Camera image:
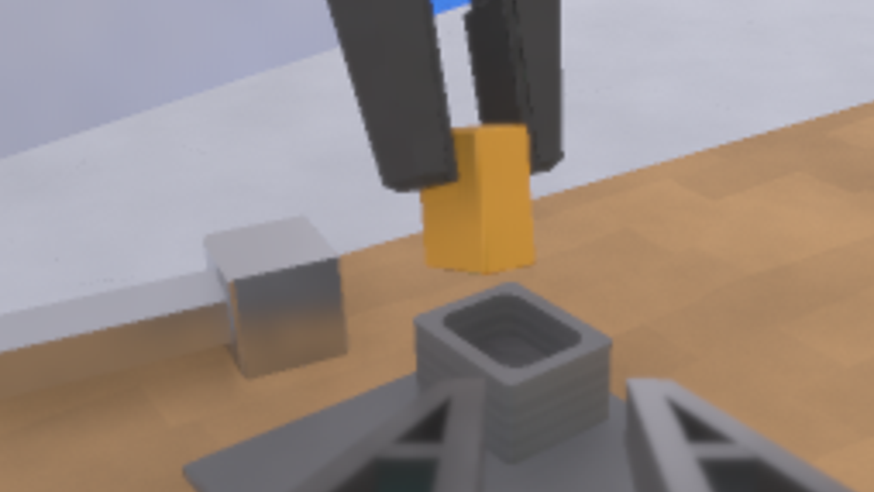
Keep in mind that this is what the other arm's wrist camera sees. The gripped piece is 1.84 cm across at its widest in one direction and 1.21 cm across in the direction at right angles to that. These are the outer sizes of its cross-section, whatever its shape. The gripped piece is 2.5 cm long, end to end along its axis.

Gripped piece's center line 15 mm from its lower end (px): [474, 185]
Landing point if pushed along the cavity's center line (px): [481, 335]
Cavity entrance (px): [510, 329]

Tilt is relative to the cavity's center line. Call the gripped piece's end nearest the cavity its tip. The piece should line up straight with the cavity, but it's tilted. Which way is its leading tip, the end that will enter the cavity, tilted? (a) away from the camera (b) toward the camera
b
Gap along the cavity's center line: 14.8 mm
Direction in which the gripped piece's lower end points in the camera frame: [0.06, 0.98, 0.17]
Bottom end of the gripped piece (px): [479, 266]

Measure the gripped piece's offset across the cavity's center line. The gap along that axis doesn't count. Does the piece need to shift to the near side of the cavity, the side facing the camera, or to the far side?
far

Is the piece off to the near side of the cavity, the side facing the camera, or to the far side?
near

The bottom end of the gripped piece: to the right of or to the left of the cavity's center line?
Left

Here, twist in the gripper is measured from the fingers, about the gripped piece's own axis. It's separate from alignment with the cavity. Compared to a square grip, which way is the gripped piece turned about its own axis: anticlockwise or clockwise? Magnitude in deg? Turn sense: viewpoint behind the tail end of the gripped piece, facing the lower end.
Anticlockwise, 9 deg
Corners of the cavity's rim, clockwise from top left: [433, 319], [509, 290], [591, 339], [512, 373]
